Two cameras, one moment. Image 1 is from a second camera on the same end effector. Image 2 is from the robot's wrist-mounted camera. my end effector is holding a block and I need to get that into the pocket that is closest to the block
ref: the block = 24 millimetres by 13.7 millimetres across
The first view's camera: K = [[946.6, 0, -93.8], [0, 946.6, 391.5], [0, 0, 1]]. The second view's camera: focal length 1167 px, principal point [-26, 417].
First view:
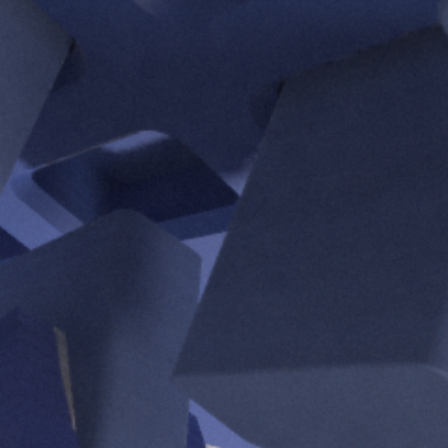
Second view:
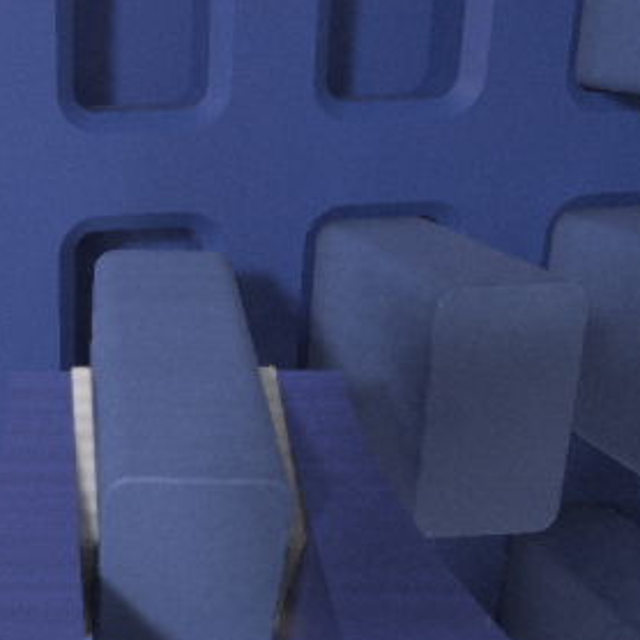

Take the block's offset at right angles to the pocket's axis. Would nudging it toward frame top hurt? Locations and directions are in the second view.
Yes
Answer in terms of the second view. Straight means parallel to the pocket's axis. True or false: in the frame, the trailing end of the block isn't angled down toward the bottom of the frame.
False
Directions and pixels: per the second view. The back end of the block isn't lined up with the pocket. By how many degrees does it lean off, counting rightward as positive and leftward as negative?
-7°
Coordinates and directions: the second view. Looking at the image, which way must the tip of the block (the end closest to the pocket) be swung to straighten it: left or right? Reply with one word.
left
